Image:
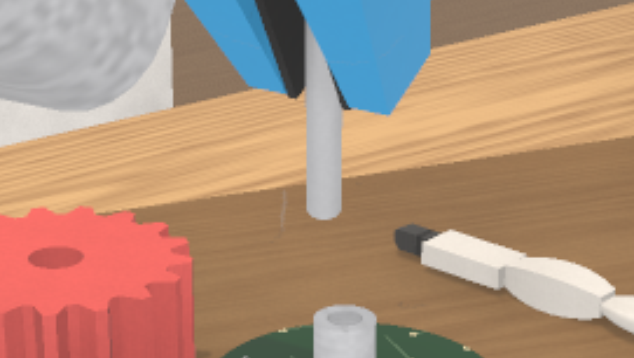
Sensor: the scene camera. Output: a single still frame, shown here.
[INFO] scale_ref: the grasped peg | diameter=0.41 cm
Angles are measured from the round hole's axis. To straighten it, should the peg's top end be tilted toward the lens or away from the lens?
Away from the lens, 17 degrees.
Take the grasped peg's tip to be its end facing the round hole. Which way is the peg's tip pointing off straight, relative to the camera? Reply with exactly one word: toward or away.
away
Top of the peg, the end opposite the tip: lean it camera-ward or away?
Away
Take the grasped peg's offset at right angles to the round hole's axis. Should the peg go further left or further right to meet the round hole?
right
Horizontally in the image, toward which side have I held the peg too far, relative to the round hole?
The left.
